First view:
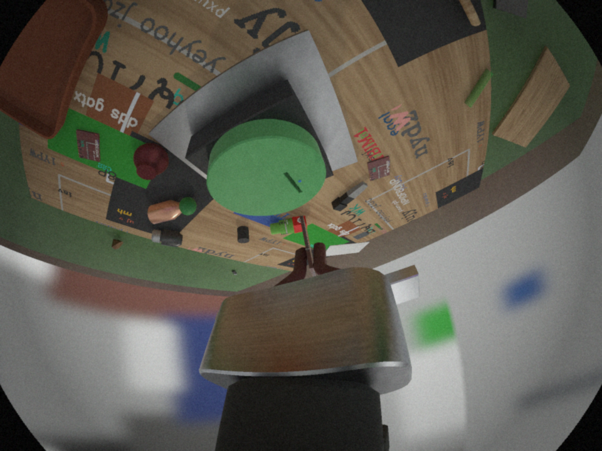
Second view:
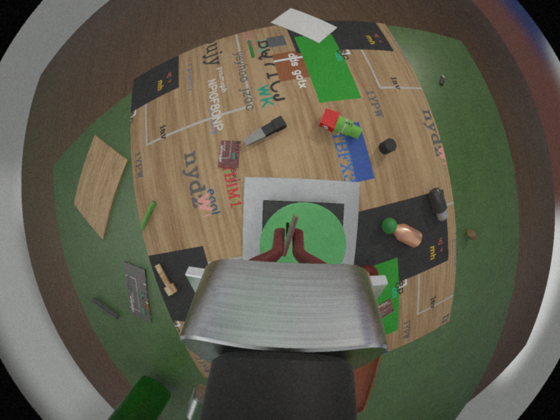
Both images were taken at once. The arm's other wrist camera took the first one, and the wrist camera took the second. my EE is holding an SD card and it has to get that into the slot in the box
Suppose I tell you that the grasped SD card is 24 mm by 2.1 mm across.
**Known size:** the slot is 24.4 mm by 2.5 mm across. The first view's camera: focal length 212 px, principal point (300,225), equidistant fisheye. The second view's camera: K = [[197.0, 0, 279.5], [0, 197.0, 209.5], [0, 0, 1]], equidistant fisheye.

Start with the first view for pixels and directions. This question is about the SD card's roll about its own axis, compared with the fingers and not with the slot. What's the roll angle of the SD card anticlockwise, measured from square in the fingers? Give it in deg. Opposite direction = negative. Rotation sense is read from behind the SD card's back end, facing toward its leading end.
-15
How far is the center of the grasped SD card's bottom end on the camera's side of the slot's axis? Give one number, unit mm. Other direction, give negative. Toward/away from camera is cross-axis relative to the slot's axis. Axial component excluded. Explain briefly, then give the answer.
Leading end at (303,224), slot at (293,183)
Gap along the axis ≈ 25.9 mm
Pushed straight in, it lands at (297,192)
Its miss has a component of 9.4 px further from the camera
Scale that way ≈ 0.9 px/mm
Offset = 9.4 / 0.9 = 10.4 mm
Final answer: -10.4
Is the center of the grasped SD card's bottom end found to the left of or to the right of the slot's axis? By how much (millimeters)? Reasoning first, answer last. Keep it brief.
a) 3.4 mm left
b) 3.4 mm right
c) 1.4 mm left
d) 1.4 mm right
Leading end at (303,224), slot at (293,183)
Gap along the axis ≈ 25.9 mm
Pushed straight in, it lands at (297,192)
Its miss has a component of 2.1 px to the right
Scale that way ≈ 1.48 px/mm
Offset = 2.1 / 1.48 = 1.4 mm
Final answer: d
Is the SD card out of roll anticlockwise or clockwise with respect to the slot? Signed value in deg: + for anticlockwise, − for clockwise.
-15
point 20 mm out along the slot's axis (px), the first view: (298,208)
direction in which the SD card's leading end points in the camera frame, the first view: [-0.17, -0.87, 0.46]
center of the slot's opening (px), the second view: (287,236)
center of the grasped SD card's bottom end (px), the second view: (289,229)
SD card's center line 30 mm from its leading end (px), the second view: (290,236)
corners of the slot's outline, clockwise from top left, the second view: (286,222), (289,222), (287,250), (285,250)
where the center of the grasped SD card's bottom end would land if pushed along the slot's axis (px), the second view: (289,224)
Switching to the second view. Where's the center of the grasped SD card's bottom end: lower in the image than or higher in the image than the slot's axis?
higher
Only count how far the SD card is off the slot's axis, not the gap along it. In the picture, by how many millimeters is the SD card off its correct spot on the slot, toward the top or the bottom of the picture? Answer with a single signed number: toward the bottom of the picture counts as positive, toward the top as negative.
-10.3 mm
